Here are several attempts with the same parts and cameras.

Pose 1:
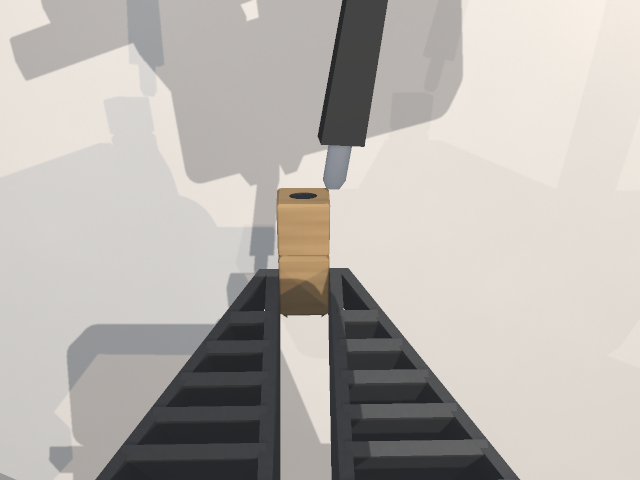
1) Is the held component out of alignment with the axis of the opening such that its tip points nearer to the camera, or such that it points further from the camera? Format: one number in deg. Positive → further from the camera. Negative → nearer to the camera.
2

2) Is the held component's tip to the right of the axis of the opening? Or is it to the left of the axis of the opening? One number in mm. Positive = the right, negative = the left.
5.1

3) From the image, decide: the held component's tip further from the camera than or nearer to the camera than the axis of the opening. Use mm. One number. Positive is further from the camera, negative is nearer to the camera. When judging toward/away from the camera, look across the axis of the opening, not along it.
2.2

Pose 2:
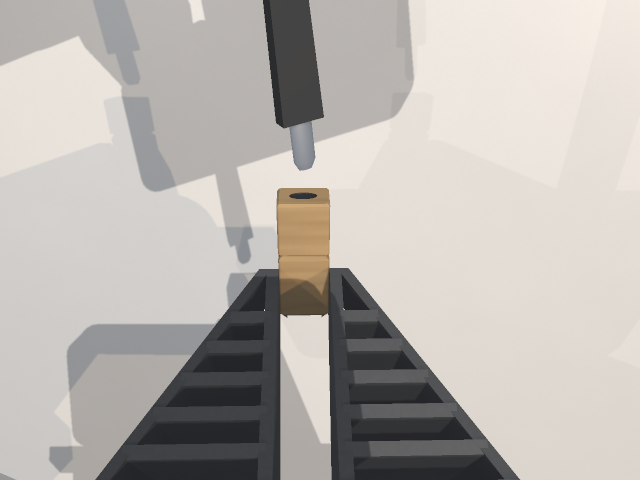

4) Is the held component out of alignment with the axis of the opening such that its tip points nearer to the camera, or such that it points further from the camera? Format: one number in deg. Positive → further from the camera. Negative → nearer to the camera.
0

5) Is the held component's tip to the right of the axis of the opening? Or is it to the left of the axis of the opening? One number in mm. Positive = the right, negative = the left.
0.5

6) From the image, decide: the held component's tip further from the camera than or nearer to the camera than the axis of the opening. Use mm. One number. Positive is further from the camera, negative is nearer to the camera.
3.9

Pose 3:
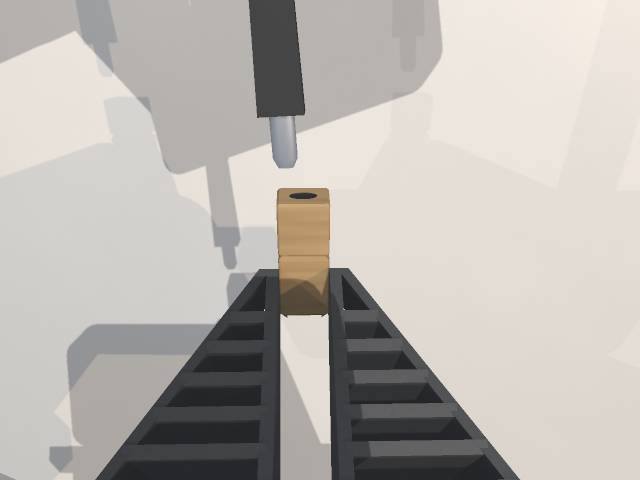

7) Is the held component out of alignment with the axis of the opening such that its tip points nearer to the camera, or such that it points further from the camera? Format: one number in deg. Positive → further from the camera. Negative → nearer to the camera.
-6

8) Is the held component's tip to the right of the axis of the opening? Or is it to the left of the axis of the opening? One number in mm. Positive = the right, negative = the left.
-2.7

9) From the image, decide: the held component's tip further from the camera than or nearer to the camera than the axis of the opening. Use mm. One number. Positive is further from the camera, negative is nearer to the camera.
-1.7

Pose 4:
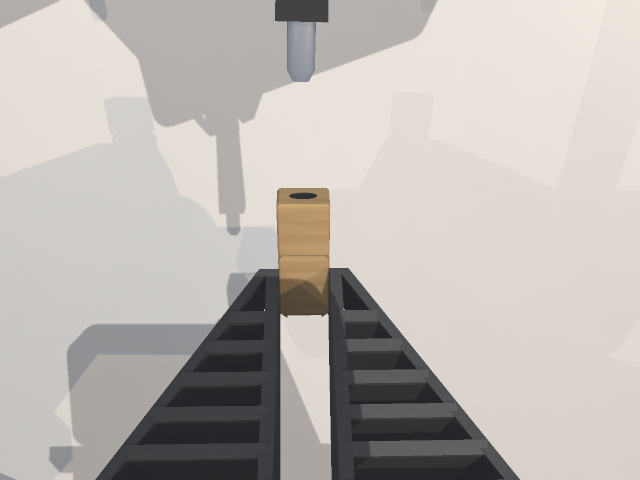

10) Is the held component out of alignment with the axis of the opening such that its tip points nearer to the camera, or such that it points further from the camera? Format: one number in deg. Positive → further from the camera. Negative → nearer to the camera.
0

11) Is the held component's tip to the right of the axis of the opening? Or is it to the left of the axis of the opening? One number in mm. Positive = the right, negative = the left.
-0.2

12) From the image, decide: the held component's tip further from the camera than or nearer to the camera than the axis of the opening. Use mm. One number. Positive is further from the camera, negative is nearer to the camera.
-3.9

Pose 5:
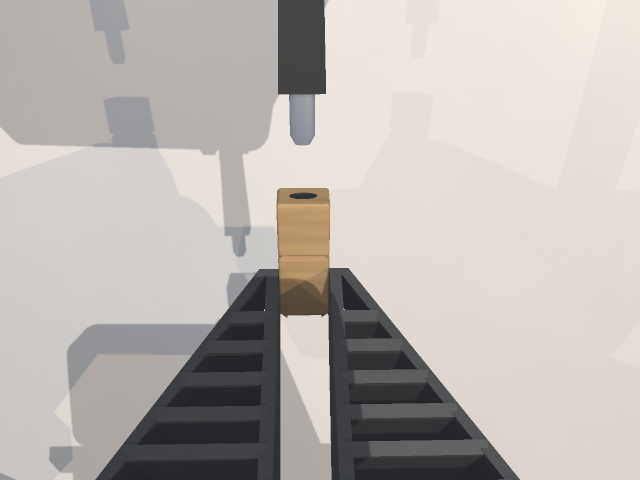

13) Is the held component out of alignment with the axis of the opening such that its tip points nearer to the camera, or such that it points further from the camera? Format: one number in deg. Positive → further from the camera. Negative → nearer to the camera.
0

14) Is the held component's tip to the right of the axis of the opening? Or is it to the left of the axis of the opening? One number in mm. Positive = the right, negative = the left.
0.0

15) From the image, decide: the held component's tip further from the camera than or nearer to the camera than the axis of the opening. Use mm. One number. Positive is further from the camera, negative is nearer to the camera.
0.0

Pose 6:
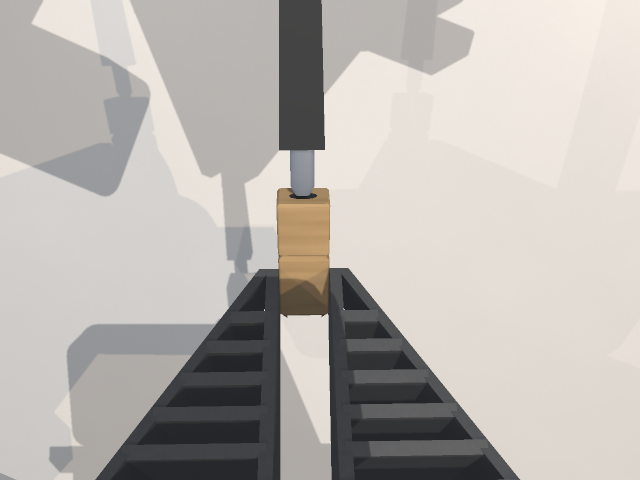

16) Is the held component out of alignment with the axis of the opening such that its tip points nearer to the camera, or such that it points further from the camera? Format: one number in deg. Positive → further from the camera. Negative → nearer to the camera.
0

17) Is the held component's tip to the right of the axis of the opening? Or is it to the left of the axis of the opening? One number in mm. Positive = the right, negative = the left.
-0.1

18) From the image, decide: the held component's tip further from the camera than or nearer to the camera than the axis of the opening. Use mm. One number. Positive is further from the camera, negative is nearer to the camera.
0.1

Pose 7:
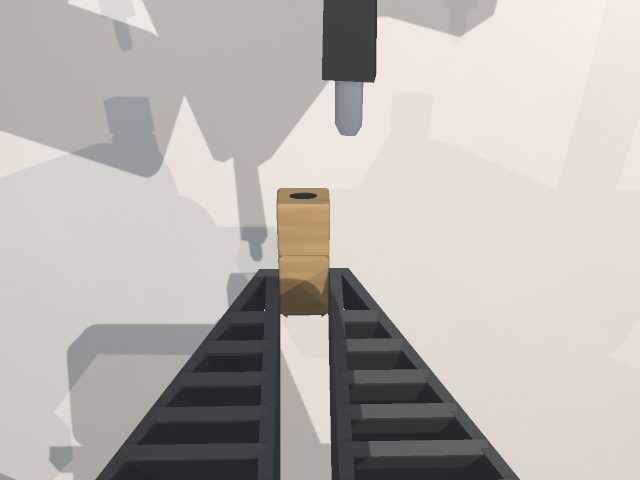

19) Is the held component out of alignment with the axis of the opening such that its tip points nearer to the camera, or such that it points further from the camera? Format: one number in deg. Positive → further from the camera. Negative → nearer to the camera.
3

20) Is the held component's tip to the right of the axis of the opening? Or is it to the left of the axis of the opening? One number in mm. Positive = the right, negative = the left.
7.1

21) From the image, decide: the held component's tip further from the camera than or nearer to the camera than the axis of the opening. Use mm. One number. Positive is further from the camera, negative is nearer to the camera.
-6.4

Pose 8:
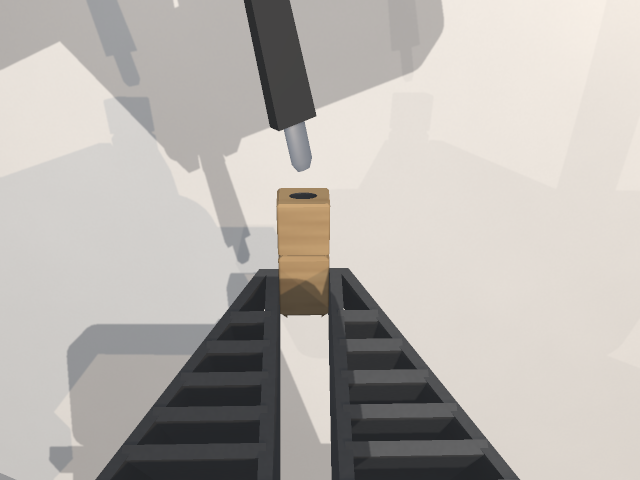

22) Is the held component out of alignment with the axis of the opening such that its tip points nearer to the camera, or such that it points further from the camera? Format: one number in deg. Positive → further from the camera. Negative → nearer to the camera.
-1

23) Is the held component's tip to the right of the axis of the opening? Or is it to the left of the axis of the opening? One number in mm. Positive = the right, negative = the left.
0.2

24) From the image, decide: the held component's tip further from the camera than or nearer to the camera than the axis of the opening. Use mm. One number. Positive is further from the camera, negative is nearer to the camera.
4.5
